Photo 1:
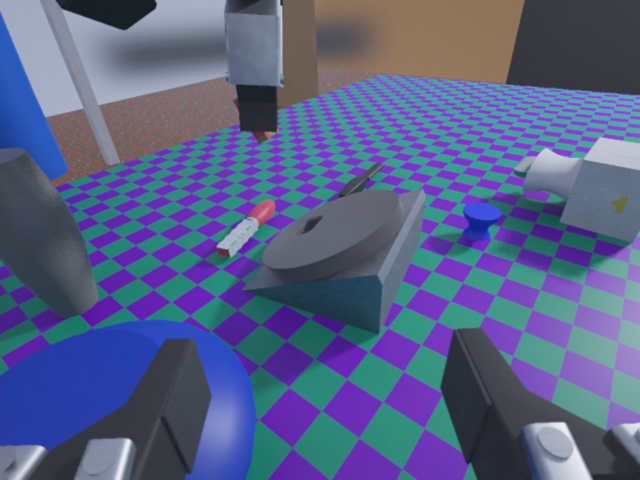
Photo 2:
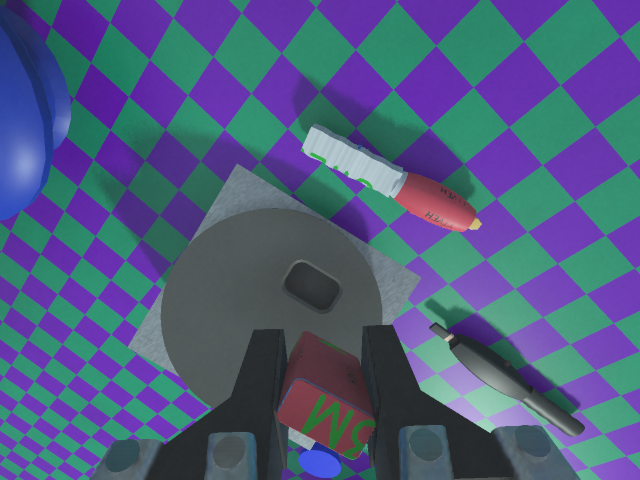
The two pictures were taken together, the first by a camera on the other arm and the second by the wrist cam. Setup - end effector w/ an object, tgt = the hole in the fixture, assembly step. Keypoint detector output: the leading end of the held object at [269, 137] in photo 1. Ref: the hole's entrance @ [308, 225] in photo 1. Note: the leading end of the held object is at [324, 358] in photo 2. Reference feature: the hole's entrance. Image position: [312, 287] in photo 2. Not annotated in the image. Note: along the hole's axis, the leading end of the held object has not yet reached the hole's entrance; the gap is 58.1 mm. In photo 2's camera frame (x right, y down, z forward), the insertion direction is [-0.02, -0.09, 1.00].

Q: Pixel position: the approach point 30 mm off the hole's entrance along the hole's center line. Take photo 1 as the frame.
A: [286, 183]
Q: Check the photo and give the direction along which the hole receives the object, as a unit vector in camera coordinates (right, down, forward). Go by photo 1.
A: [0.42, 0.84, 0.35]
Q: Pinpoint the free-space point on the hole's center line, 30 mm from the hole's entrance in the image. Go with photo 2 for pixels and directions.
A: [312, 310]
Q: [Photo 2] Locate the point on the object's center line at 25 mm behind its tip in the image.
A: [326, 414]
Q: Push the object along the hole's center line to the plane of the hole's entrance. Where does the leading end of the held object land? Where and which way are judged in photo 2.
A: [318, 294]
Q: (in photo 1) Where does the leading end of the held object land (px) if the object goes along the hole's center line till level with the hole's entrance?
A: [312, 222]
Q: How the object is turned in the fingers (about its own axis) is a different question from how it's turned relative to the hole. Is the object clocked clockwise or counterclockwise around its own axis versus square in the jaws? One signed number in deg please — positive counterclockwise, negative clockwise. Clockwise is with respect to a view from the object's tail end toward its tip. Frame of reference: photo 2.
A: -31
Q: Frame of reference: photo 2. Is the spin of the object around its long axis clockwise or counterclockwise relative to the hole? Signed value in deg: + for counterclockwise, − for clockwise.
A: 3
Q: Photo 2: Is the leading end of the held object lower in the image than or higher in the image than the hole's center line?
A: lower
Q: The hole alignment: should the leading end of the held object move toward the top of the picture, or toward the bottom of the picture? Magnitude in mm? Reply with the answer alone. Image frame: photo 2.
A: up, 3 mm
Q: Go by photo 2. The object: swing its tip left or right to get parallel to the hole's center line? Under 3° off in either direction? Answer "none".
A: none
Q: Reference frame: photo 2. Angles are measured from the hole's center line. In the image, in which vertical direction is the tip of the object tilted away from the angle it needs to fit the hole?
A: Down
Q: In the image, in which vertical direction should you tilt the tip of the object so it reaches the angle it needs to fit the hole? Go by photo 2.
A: Up
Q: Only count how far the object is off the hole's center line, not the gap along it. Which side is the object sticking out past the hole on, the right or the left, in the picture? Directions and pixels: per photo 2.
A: right
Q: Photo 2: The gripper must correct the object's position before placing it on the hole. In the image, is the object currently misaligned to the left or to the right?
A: To the right
